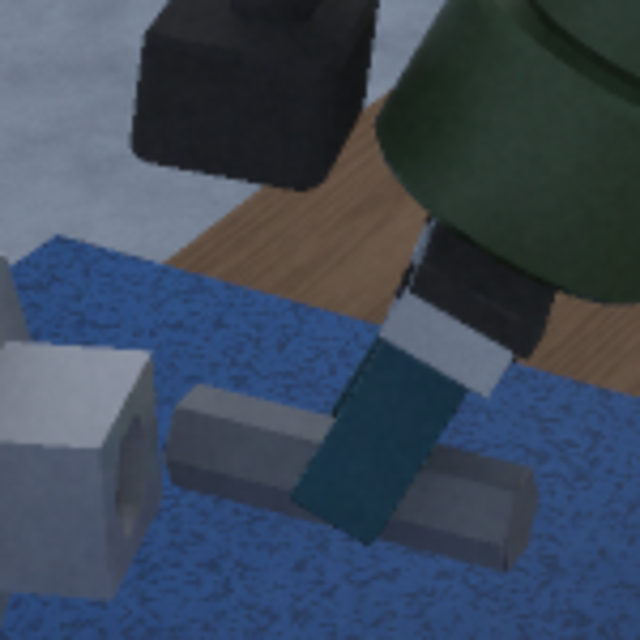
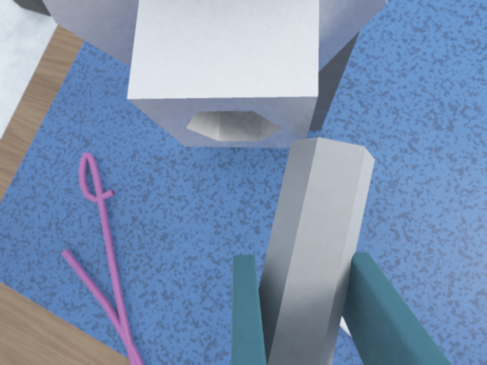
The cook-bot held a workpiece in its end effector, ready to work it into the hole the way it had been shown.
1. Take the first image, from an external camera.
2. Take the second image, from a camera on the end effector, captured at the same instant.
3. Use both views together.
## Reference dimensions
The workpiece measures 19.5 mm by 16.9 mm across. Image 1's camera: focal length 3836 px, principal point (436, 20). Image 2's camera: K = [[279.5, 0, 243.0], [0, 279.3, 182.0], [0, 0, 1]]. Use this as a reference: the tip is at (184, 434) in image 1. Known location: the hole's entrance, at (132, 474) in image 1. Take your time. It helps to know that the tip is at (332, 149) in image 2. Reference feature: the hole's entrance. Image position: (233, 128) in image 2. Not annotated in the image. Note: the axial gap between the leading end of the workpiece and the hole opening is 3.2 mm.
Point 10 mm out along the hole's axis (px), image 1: (185, 478)
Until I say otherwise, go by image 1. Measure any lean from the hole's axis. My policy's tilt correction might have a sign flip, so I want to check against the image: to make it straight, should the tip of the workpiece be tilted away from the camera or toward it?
The tip should be tilted toward the camera.
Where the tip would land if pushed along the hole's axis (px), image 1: (167, 433)
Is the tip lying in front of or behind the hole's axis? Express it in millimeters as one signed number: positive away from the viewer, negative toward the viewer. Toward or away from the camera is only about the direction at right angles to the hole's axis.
+22.3
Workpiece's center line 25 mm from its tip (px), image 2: (310, 253)
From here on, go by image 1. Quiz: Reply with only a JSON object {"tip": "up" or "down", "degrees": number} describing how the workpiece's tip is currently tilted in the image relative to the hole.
{"tip": "up", "degrees": 9}
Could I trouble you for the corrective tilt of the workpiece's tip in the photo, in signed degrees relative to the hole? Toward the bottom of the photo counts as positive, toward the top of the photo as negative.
+9°
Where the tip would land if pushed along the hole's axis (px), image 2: (332, 136)
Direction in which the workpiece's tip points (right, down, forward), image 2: [0.23, -0.97, 0.05]
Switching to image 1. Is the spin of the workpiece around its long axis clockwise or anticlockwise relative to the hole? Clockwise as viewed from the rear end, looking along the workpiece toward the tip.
Clockwise
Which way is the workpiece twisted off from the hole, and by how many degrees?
Clockwise, 3°
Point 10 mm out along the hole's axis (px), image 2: (230, 170)
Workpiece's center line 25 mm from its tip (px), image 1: (307, 465)
